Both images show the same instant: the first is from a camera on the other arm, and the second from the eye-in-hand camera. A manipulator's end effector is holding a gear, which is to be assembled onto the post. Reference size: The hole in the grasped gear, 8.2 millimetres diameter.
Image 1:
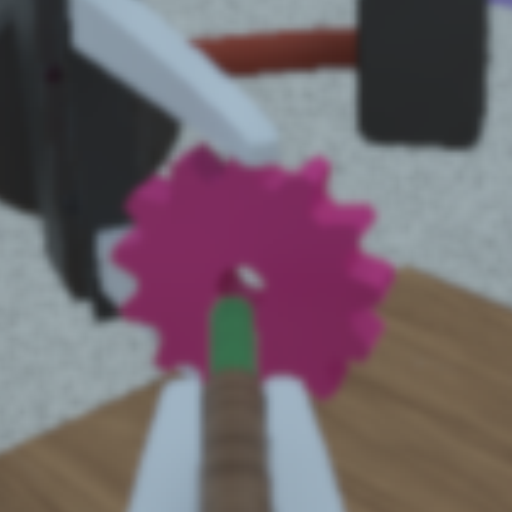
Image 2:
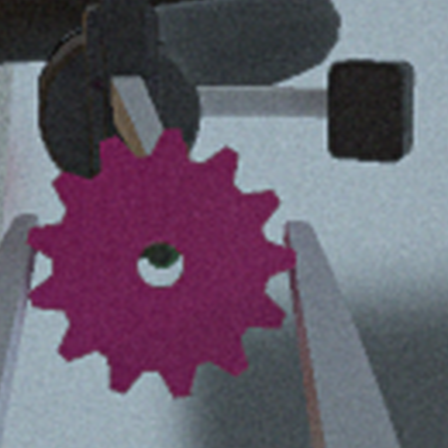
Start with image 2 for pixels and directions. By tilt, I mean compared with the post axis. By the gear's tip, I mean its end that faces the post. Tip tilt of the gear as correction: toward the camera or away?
As correction, the tip should be tilted 21° toward the camera.

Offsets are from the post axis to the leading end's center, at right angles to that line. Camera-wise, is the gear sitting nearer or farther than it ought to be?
nearer

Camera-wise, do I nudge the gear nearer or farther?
farther
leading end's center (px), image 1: [240, 290]
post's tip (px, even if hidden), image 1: [232, 312]
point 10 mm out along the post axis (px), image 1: [231, 288]
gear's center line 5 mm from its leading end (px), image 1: [250, 277]
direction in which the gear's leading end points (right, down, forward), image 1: [-0.32, 0.46, -0.83]
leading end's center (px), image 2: [160, 264]
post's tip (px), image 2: [162, 255]
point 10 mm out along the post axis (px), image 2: [159, 273]
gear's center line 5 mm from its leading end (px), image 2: [160, 264]
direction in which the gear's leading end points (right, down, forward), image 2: [-0.02, 0.09, 1.00]
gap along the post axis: 9 mm
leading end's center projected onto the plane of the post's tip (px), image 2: [162, 248]
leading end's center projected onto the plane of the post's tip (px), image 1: [241, 311]
